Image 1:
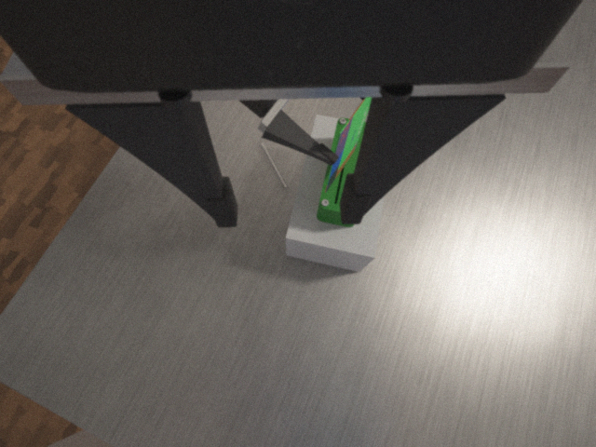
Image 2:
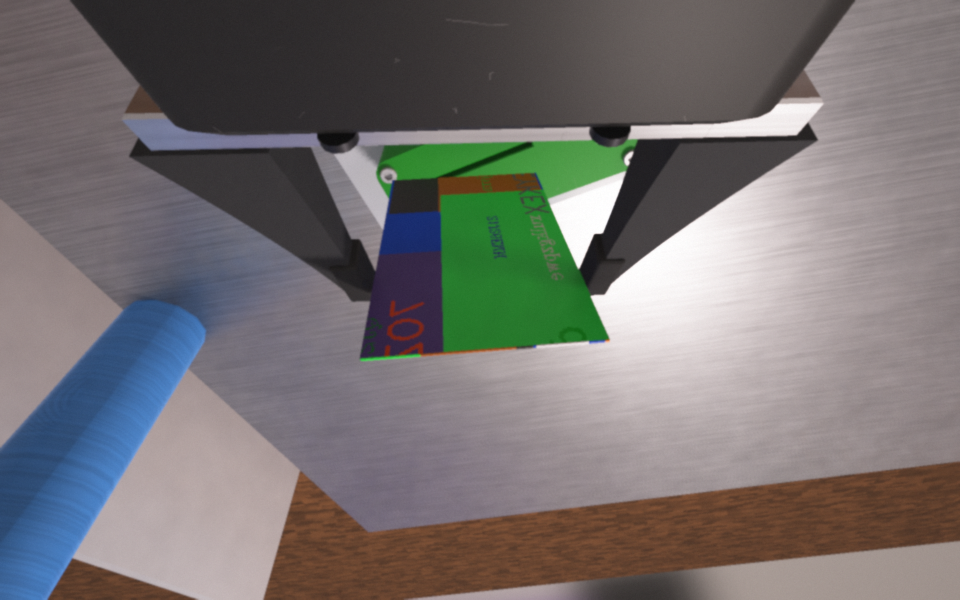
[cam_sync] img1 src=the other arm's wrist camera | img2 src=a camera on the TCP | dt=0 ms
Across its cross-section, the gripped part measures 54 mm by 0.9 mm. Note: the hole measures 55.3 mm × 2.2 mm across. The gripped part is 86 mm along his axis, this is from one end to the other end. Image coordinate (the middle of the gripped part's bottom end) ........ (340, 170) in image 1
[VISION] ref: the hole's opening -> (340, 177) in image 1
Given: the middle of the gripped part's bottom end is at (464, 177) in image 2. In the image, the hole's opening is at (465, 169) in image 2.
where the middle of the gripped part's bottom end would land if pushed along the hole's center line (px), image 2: (464, 163)
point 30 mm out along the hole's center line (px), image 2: (468, 206)
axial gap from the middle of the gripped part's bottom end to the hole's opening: 12 mm
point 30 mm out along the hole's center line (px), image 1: (345, 161)
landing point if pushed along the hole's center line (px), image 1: (338, 177)
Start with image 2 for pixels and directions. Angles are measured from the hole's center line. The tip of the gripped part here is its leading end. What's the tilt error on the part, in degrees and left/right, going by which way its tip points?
2° left
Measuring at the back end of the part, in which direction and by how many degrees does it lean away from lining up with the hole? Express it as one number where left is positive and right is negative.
-2°
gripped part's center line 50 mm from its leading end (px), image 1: (349, 138)
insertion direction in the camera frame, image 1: [0.00, 0.32, 0.95]
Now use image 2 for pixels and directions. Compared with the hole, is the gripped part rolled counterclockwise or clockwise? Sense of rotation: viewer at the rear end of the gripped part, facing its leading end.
clockwise
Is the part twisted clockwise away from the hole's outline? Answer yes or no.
Yes
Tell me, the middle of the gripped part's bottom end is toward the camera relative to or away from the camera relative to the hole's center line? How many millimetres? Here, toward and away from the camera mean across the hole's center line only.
toward, 2 mm
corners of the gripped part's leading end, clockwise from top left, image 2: (396, 179), (532, 172), (532, 174), (396, 182)
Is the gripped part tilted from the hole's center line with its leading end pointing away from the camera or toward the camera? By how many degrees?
away, 1°
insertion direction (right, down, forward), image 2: [-0.05, -0.67, 0.74]
